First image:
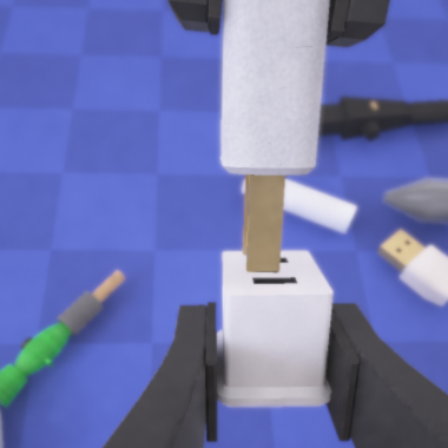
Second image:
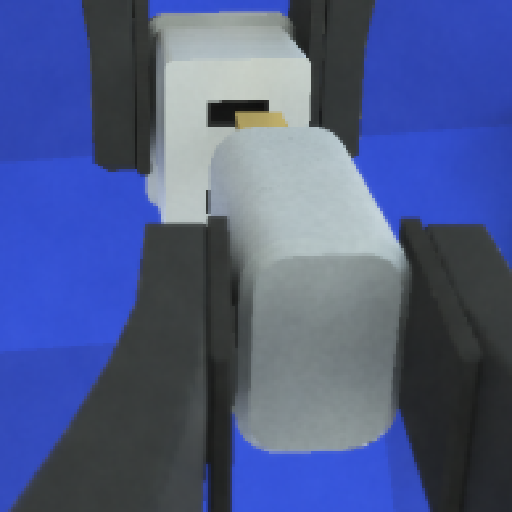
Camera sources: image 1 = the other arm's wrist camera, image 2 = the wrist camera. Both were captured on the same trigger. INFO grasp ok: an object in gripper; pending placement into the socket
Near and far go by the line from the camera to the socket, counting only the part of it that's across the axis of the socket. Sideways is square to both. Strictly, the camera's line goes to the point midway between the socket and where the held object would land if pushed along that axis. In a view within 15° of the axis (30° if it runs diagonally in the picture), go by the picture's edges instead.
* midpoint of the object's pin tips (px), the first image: (259, 263)
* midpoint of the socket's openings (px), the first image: (271, 270)
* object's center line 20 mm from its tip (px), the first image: (264, 159)
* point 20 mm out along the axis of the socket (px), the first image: (275, 168)
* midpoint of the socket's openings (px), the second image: (236, 157)
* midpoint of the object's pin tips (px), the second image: (255, 160)
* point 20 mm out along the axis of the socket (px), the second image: (259, 212)
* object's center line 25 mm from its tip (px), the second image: (283, 241)
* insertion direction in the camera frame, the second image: [-0.10, -0.40, 0.91]
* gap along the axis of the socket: 2 mm
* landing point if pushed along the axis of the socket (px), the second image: (254, 157)
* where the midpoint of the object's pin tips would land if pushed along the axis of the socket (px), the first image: (259, 270)
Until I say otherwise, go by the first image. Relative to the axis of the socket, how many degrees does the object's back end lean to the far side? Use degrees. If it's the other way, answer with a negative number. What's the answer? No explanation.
3
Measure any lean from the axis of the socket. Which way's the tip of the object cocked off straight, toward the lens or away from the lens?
Toward
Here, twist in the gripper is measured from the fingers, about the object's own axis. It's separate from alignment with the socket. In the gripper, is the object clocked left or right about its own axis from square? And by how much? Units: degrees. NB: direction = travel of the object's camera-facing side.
0 deg
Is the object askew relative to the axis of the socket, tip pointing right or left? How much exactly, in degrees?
1 deg left
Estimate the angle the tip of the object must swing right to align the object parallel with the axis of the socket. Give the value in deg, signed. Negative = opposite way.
1
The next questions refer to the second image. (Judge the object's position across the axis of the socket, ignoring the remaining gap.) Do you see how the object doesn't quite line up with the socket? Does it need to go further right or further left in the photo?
It needs to go further left.
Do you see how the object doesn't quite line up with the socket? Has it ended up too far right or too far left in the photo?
It's ended up too far right.
